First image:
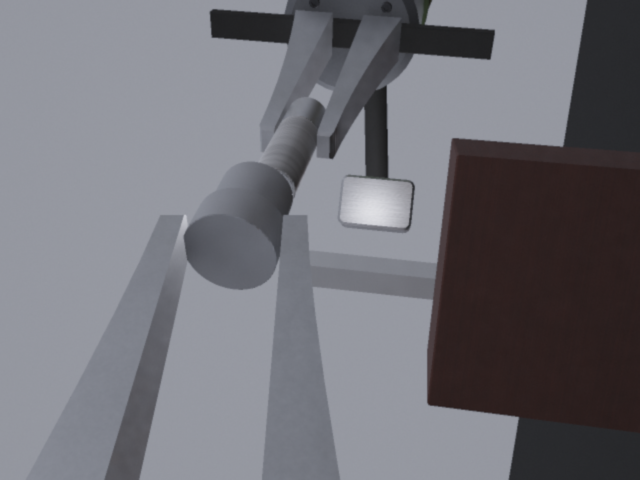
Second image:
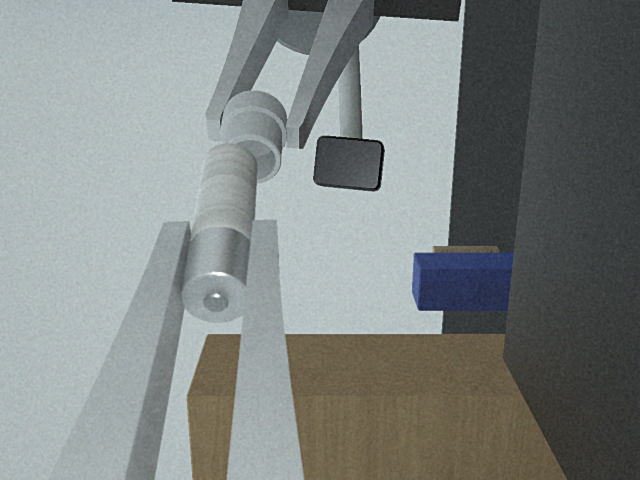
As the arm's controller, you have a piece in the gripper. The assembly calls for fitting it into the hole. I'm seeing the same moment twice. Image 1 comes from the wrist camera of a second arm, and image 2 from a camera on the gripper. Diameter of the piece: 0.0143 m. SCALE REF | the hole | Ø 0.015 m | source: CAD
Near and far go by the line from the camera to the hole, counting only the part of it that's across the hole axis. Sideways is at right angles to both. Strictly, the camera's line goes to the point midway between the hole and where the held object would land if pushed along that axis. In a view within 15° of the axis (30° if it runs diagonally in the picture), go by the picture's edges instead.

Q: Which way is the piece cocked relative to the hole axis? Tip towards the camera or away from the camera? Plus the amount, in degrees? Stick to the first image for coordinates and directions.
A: 1° towards

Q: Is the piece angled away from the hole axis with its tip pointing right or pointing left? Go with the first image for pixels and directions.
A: Left

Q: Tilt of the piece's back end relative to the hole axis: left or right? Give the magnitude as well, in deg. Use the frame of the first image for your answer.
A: 2° right

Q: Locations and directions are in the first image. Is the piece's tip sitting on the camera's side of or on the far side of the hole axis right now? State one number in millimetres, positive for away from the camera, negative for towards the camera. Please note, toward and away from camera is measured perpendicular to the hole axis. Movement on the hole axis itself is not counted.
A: +16

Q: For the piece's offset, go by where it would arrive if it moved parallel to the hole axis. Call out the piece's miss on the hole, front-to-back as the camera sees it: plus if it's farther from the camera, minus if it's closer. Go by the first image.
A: +16 mm
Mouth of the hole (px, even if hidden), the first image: (257, 192)
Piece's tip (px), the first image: (271, 188)
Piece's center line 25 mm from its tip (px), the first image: (291, 148)
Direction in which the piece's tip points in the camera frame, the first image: [-0.20, 0.58, -0.79]
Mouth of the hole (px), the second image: (251, 160)
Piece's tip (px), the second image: (230, 165)
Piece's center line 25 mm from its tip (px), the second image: (224, 224)
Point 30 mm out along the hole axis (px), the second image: (245, 223)
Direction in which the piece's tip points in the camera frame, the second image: [-0.05, -0.63, 0.77]
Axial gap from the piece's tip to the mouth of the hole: 25 mm
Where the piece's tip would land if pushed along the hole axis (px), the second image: (236, 115)
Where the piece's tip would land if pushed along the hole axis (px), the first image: (248, 241)

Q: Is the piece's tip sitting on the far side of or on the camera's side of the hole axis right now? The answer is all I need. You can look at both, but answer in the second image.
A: Camera's side

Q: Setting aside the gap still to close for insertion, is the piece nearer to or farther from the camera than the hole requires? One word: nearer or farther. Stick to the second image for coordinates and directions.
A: nearer
